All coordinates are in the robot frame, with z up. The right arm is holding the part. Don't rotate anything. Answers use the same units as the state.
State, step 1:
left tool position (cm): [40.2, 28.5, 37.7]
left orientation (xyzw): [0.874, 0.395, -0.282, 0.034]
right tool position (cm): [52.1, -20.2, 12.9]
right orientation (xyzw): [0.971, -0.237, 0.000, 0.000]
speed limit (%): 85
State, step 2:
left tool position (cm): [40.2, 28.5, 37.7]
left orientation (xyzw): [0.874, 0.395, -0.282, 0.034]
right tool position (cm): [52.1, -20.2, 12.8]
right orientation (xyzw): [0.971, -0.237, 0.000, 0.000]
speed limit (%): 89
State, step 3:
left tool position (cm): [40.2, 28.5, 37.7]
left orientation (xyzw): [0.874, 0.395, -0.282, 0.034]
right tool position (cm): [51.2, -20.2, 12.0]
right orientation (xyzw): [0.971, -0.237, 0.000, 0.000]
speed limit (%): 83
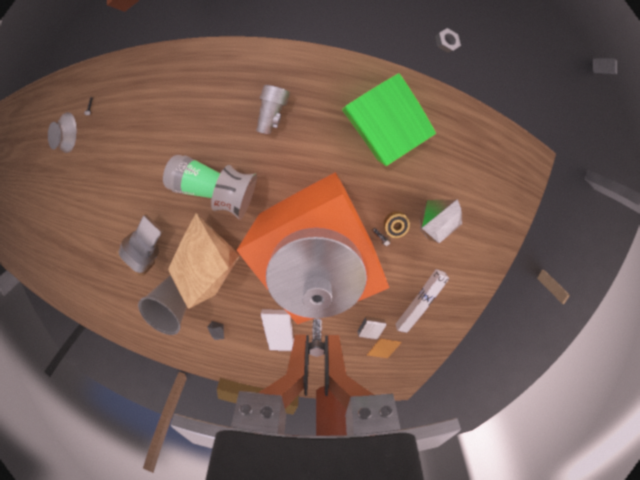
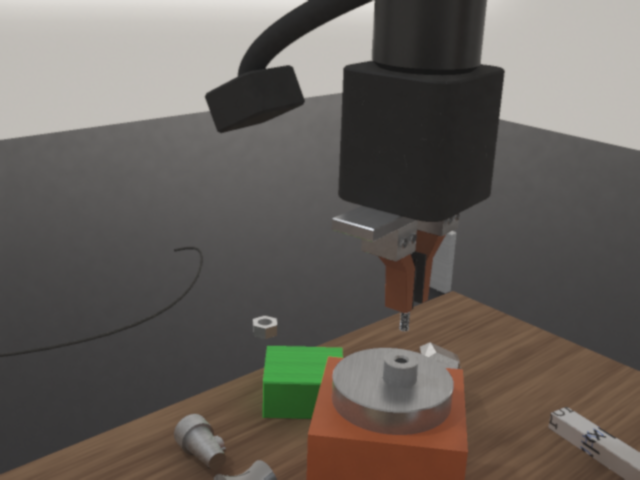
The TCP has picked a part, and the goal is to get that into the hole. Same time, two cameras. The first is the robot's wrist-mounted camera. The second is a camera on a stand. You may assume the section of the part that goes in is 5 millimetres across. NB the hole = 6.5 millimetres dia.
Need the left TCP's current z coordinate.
37.7
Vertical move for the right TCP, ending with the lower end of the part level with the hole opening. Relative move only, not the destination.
[0.0, 0.0, -1.8]
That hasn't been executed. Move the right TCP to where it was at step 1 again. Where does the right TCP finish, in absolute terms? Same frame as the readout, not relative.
[52.1, -20.2, 12.9]
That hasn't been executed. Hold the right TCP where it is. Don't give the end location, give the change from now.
[0.0, 0.0, 0.0]
